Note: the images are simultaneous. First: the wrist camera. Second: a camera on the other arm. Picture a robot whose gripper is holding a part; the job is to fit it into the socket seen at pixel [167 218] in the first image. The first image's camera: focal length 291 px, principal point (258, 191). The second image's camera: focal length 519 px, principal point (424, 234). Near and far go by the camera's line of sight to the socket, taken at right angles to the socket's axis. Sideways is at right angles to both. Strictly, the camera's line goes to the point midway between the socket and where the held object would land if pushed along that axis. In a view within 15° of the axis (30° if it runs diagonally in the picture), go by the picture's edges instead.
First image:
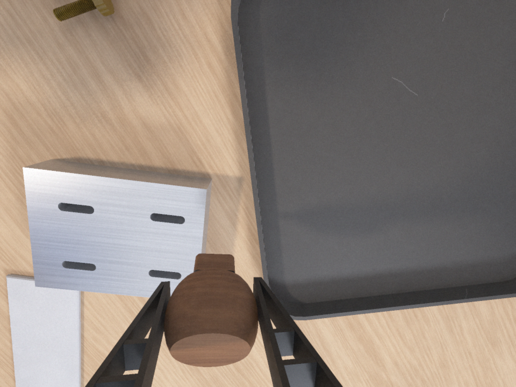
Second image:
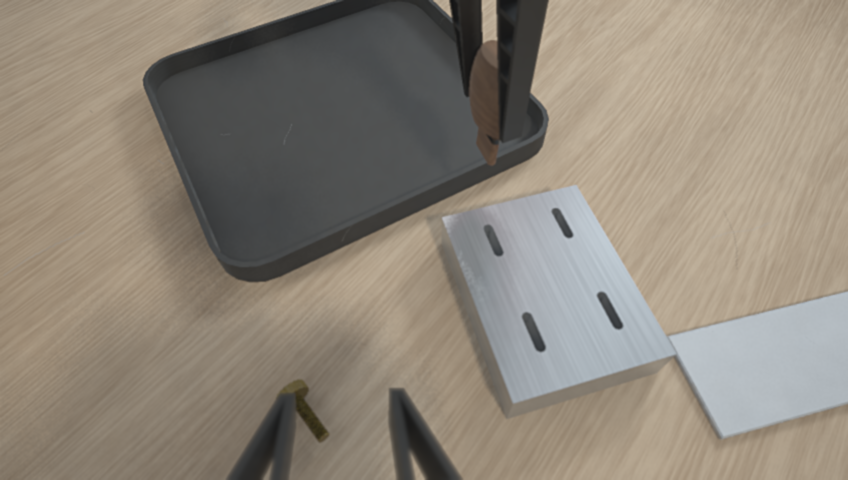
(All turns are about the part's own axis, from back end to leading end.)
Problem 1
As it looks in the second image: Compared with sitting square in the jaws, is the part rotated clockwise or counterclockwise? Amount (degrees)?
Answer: clockwise, 3 deg
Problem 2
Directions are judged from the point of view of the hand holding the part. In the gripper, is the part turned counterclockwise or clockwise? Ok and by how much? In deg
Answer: clockwise, 3 deg
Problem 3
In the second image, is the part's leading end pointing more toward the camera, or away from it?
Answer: away
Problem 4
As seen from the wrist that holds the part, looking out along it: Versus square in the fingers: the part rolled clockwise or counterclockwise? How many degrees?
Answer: clockwise, 3 deg
